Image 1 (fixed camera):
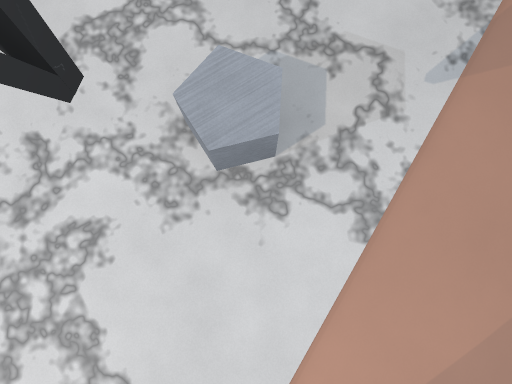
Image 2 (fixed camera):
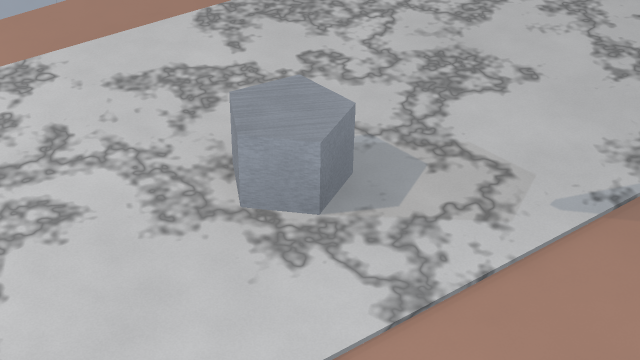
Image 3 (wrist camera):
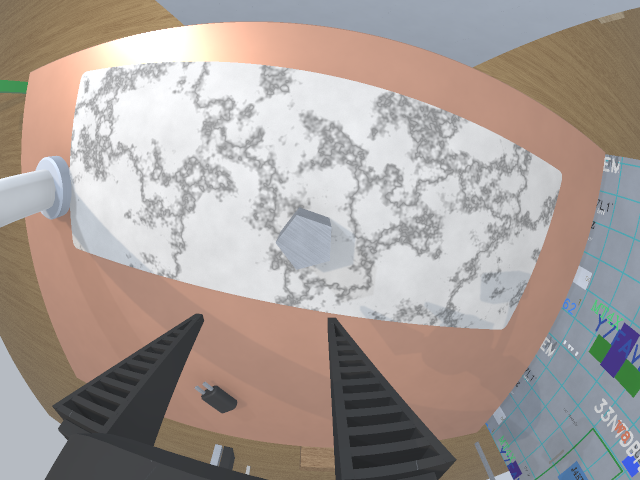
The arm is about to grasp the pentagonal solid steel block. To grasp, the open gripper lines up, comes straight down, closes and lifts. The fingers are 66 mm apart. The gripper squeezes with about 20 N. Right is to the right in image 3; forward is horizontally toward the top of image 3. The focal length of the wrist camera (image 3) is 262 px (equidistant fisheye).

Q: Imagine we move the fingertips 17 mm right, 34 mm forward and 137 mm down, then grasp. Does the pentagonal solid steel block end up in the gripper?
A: No.

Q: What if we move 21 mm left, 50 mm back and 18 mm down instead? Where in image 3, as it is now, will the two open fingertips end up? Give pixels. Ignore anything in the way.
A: (201, 357) and (293, 364)

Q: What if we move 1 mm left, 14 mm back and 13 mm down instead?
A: (213, 324) and (323, 328)
